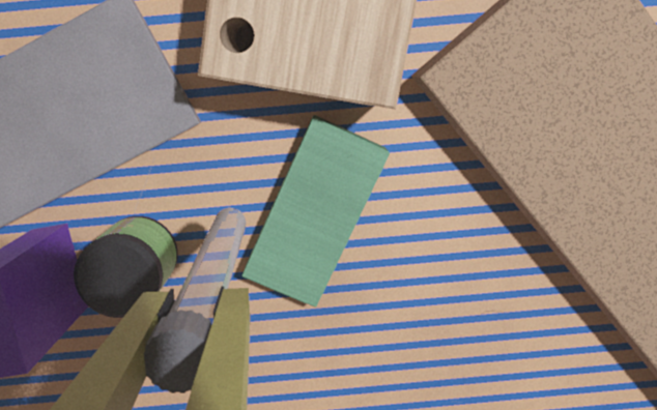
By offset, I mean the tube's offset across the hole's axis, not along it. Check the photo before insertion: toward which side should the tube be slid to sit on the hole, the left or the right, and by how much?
The right, 3.3 mm
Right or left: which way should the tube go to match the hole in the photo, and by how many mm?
Right, 3.3 mm
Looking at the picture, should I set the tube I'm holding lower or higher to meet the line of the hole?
higher
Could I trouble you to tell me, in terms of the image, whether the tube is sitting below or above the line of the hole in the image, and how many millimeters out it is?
Below, 59.6 mm
